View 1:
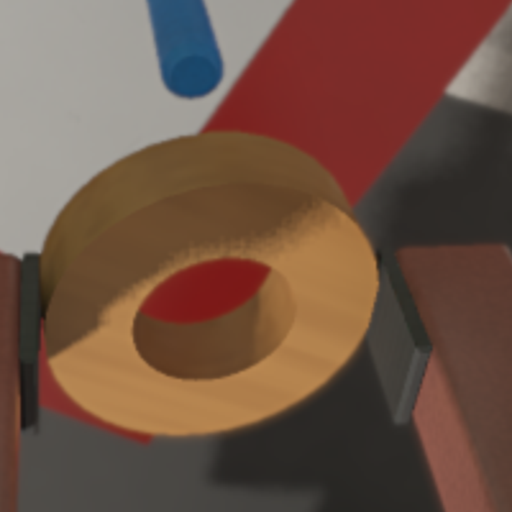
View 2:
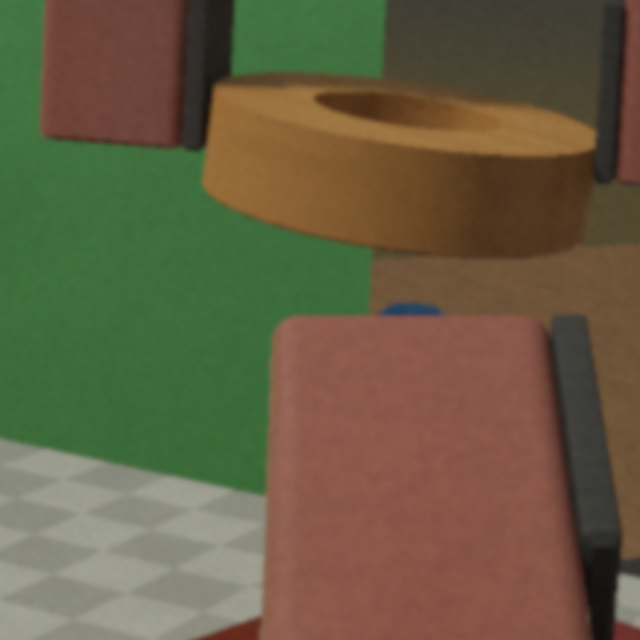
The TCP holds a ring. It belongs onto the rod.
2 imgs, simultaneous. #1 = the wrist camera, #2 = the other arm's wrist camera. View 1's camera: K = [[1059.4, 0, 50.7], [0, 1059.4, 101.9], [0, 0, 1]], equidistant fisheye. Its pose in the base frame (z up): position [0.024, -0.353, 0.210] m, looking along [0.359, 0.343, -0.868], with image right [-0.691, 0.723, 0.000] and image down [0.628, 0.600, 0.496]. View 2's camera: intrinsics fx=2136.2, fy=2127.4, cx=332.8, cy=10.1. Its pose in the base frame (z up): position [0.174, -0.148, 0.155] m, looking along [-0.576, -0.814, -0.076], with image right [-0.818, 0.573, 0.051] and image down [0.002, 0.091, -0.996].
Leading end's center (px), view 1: (197, 265)
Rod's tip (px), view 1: (193, 75)
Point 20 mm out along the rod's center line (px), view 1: (219, 181)
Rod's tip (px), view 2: (413, 308)
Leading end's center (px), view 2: (394, 208)
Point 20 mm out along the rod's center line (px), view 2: (424, 99)
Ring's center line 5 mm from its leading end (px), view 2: (401, 152)
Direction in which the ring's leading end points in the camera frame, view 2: [-0.13, 0.98, 0.12]
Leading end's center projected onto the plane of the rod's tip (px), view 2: (386, 344)
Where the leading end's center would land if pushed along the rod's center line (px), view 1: (185, 199)
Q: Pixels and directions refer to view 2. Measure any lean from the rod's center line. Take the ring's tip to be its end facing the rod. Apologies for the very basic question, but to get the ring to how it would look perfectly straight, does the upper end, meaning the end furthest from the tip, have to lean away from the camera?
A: Yes
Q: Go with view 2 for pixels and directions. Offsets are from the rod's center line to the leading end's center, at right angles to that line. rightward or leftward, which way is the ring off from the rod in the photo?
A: leftward
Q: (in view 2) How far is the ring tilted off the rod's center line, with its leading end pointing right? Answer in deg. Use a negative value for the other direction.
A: -5
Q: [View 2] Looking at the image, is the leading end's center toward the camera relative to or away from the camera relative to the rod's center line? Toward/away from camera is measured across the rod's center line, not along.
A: Toward
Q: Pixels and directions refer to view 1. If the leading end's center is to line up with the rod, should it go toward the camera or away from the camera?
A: Toward
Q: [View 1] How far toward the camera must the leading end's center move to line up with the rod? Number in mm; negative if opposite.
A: 15.4
